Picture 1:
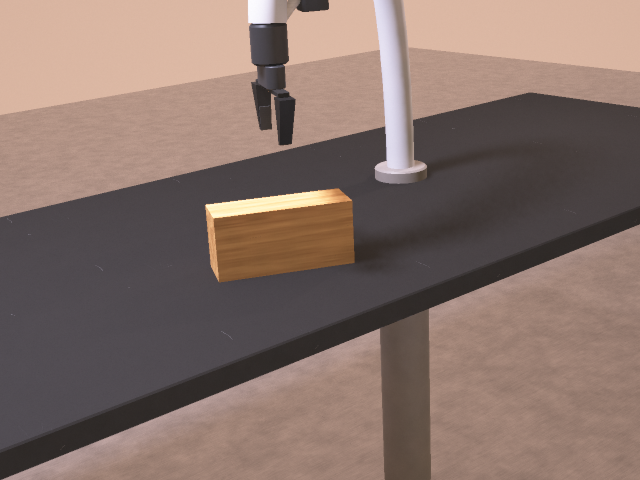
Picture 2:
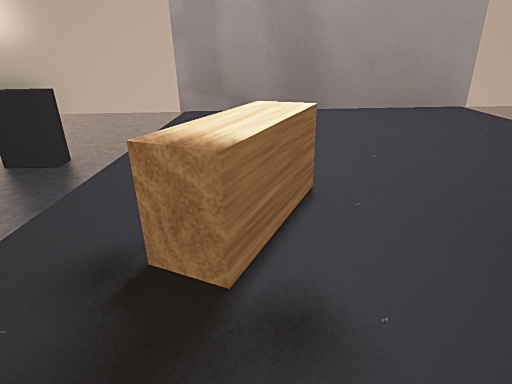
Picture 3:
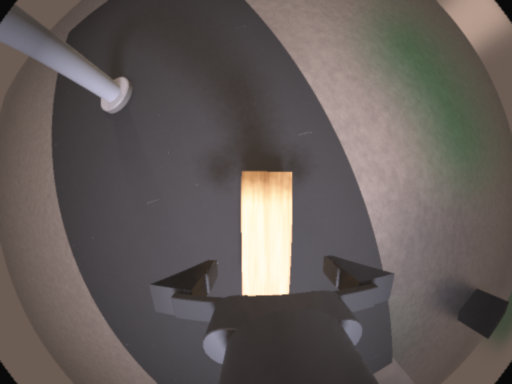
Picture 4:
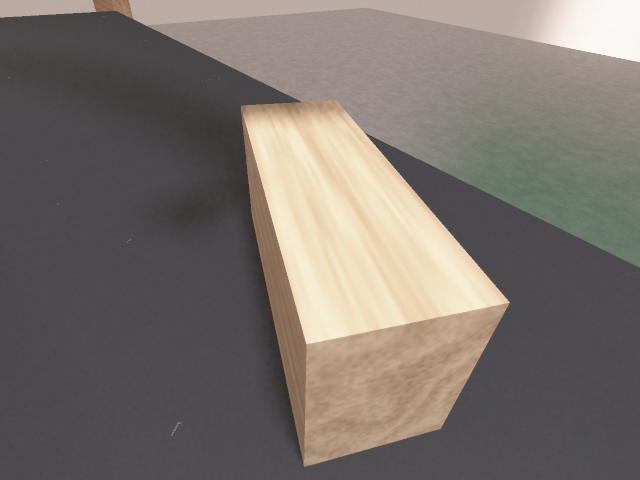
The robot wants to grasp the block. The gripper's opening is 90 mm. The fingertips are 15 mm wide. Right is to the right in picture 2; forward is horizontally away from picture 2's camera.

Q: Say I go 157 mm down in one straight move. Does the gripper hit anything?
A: Yes.
